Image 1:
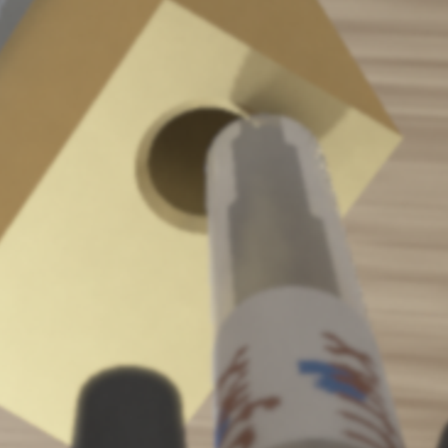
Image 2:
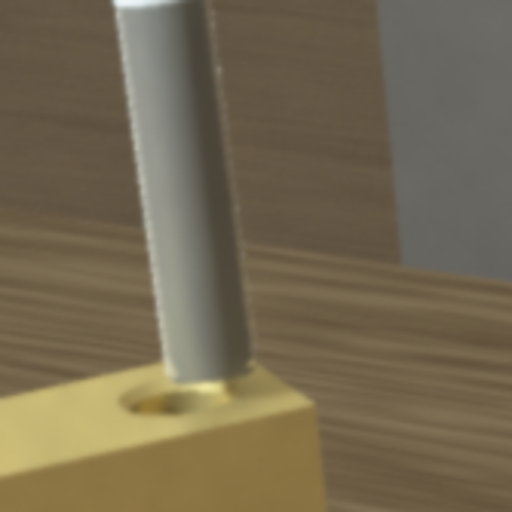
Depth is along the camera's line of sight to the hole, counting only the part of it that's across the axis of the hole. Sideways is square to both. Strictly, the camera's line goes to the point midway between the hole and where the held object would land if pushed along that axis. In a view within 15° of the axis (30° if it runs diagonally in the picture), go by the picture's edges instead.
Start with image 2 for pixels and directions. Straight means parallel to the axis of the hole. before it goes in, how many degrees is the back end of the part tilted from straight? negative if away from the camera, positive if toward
-8°

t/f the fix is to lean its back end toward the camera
true

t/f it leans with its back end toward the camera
false

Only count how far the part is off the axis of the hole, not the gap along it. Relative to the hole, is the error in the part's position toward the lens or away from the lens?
Toward the lens

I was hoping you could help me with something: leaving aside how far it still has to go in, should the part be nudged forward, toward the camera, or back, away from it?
back

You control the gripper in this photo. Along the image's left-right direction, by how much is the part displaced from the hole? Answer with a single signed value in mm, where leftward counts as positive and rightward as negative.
-4.7 mm

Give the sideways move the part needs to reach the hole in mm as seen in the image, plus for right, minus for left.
-4.7 mm

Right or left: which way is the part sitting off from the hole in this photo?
right
